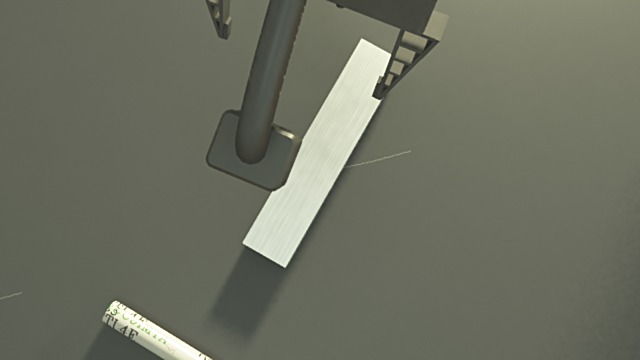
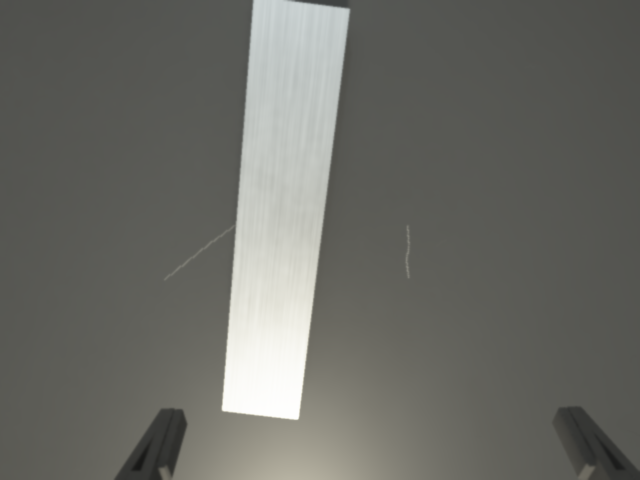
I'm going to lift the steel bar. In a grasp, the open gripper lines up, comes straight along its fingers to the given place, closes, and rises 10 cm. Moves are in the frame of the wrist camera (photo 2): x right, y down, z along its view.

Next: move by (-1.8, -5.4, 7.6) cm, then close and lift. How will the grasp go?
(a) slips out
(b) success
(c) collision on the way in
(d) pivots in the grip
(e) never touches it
b

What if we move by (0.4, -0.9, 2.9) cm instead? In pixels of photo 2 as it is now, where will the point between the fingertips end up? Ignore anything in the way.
(369, 350)

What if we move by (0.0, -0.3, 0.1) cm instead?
(368, 400)
